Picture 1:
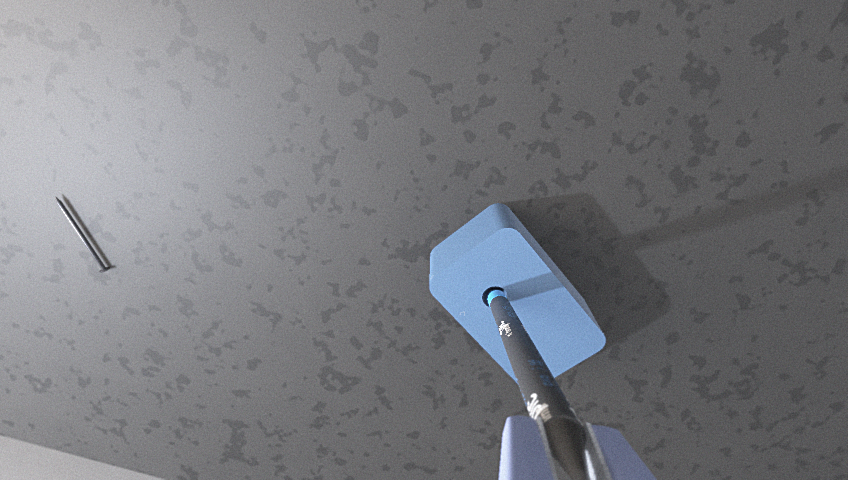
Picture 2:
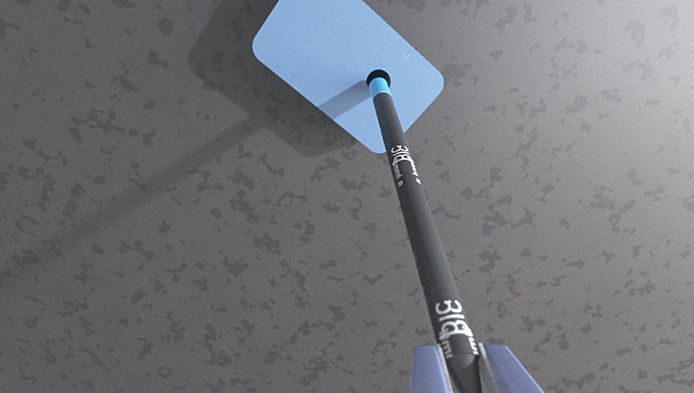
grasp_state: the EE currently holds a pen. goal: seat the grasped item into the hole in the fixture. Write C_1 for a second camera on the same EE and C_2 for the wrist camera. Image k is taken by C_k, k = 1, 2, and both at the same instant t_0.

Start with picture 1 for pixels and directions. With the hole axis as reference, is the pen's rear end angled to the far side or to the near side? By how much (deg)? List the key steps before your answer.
Leading end at x=496, y=298
50 mm back along its center line: x=509, y=325
If it were straight, that would be at x=513, y=370
The difference has a component of 39.1 px to the near side
At about 2.28 px/mm, that's 39.1 / 2.28 = 17.1 mm
Its rear end leans asin(17.1 / 50) = 20° that way, so its leading end points to the far side
Answer: near side, 20°

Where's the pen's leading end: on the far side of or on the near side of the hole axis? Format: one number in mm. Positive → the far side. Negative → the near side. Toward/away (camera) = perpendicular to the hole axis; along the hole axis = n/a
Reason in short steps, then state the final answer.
Leading end at x=496, y=298, hole at x=494, y=297
Gap along the axis ≈ 2.9 mm
Pushed straight in, it lands at x=496, y=295
Its miss has a component of 1.4 px to the near side
Scale that way ≈ 1.85 px/mm
Offset = 1.4 / 1.85 = 0.8 mm
Answer: -0.8
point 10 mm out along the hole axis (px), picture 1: x=497, y=308
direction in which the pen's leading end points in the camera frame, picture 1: [0.07, -0.07, 1.00]
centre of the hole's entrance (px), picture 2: x=378, y=82
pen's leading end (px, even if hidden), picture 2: x=377, y=85
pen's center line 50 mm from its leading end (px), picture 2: x=396, y=147
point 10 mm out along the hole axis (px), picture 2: x=379, y=85
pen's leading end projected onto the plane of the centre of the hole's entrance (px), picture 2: x=377, y=84

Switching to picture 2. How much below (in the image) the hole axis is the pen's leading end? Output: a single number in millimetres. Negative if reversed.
1.0

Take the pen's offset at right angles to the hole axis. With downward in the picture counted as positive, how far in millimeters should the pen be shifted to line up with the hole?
-1.0 mm

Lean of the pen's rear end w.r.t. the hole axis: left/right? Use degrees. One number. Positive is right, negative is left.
6

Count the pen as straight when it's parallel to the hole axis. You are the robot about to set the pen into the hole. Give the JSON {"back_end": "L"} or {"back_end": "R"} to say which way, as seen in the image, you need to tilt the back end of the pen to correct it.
{"back_end": "L"}
